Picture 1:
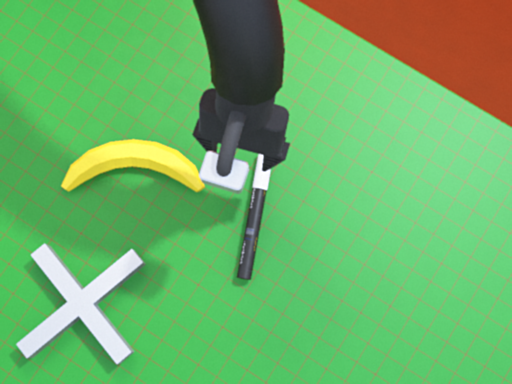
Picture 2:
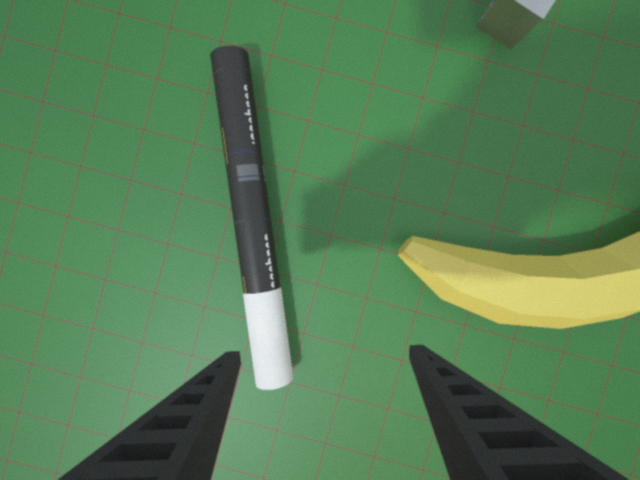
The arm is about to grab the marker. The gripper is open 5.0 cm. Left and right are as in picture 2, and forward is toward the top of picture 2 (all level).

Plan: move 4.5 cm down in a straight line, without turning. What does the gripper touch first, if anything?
The marker
